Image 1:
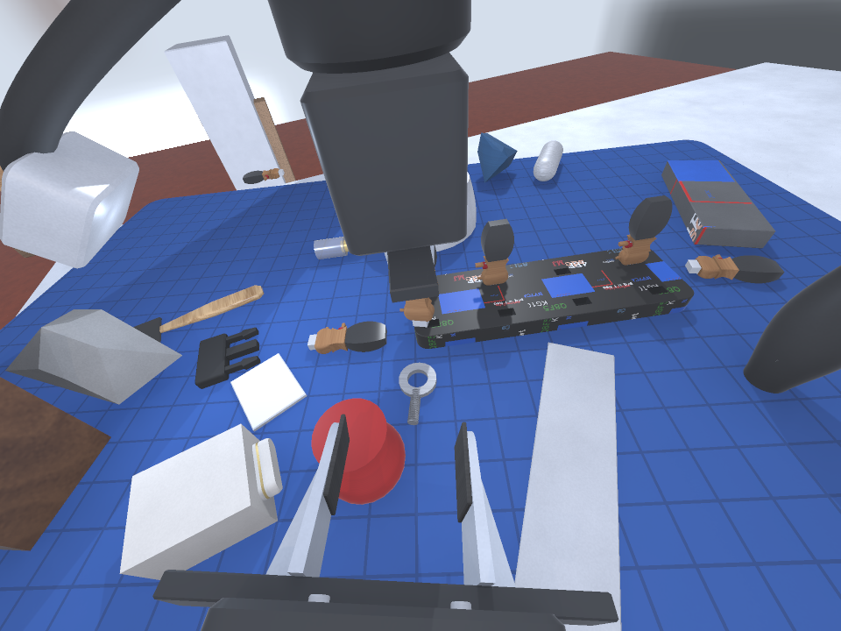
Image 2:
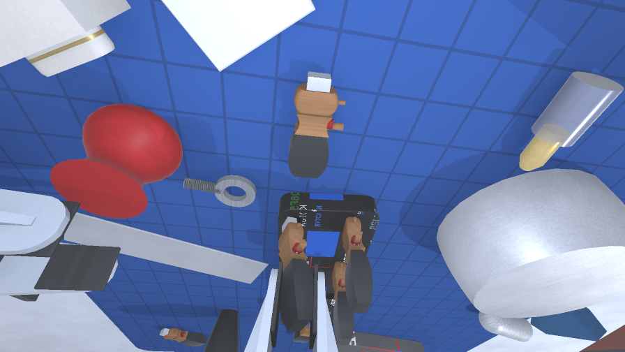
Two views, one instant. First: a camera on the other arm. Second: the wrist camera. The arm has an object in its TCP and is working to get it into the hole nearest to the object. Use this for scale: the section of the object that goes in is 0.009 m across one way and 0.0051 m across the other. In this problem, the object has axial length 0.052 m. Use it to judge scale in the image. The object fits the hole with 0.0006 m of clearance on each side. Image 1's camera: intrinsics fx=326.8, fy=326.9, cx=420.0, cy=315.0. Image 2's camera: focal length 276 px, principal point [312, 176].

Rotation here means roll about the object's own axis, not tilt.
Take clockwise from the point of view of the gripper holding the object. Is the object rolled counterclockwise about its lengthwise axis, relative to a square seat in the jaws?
No
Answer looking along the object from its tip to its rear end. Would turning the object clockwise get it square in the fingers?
Yes
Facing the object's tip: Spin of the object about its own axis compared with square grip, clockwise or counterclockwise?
Counterclockwise
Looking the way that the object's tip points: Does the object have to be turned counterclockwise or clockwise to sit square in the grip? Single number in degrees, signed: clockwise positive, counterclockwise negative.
-20
